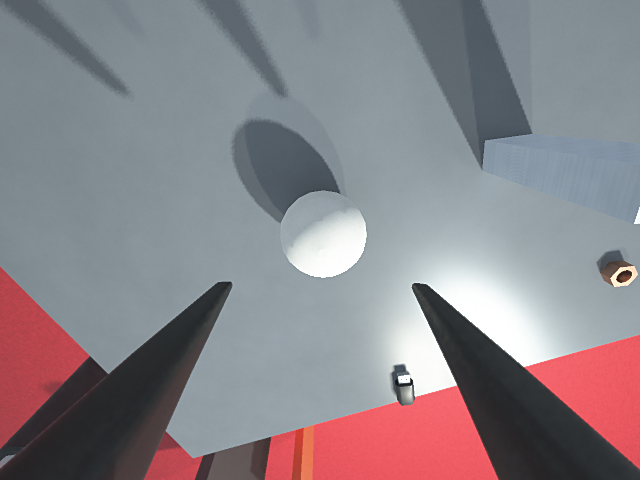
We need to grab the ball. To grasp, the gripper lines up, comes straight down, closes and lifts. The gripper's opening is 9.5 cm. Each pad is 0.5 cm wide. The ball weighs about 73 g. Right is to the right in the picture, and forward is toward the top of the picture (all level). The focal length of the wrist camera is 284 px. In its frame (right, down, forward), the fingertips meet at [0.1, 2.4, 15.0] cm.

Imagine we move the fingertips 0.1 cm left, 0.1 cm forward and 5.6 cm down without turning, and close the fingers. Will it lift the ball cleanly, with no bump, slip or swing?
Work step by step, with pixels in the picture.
Open fingertips: [254, 239] and [388, 241]
Their height above the table: 3.6 cm
Way in: clear.
The fingers overlap it by 2.5 cm from their tips.
Width at the pads: 5.9 cm
Once gripped, the pads press on it about 15° from head-on.
Weight: about 73 g
Center of mass: [323, 234], 0.3 cm horizontally from the middle of where it's gripped
The pads can hold that.
Answer: Yes

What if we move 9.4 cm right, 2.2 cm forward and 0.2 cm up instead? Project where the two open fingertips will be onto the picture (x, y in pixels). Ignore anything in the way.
[417, 249] and [612, 250]

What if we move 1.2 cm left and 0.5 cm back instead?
[211, 293] and [388, 294]

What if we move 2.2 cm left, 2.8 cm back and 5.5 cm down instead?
[228, 276] and [355, 277]

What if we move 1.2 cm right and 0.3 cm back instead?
[255, 289] and [433, 290]

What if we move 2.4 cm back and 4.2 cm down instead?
[254, 281] and [389, 282]

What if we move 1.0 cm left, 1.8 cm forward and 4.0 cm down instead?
[231, 226] and [381, 227]

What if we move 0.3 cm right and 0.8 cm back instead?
[240, 296] and [416, 298]
